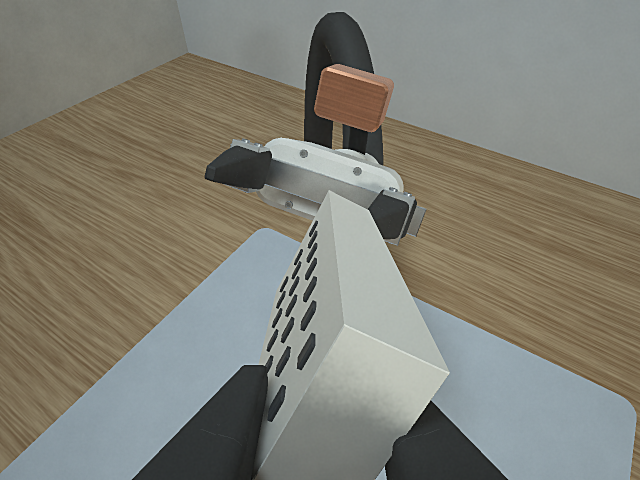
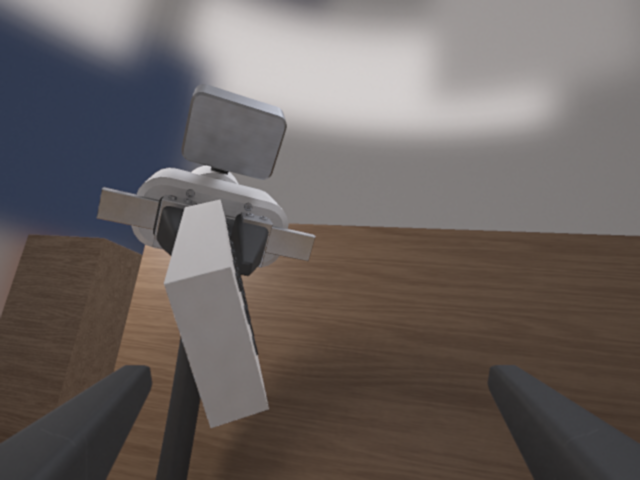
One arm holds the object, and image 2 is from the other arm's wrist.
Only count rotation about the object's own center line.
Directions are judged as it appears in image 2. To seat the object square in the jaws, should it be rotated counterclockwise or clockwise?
Clockwise
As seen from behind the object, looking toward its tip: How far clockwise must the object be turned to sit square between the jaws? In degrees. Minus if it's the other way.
-27
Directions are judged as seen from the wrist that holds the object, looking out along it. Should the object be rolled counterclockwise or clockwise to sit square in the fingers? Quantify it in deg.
Counterclockwise, 27 degrees
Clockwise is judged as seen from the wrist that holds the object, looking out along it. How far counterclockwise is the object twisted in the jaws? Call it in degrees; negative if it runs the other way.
-27
